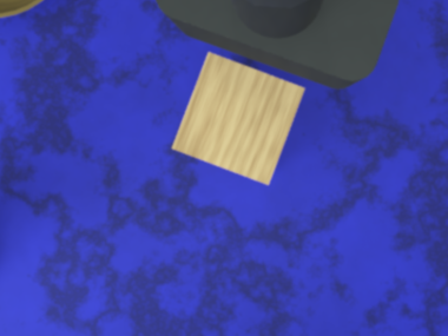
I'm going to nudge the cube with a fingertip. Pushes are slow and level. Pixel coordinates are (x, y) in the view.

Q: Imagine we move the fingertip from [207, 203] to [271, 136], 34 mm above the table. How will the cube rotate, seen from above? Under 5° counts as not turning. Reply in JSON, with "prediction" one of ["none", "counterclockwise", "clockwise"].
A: {"prediction": "counterclockwise"}
